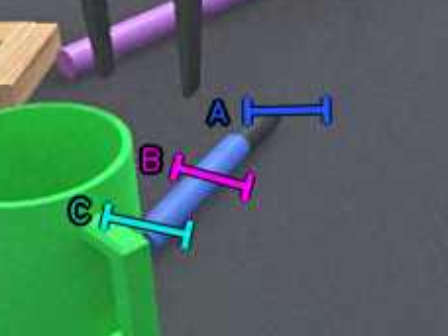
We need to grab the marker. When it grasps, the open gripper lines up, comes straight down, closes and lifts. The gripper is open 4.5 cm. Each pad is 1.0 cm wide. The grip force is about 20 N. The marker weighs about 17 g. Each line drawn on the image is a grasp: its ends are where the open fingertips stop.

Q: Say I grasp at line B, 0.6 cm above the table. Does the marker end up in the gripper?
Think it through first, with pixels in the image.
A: Open fingertips: (176, 167) and (247, 187)
Way in: clear.
The fingers overlap it by 1.0 cm from their tips.
Width at the pads: 1.6 cm
Once gripped, the pads press on it head-on.
Weight: about 17 g
Center of mass: (211, 173), 0.0 cm horizontally from the middle of where it's gripped
The pads can hold that.
Answer: Yes
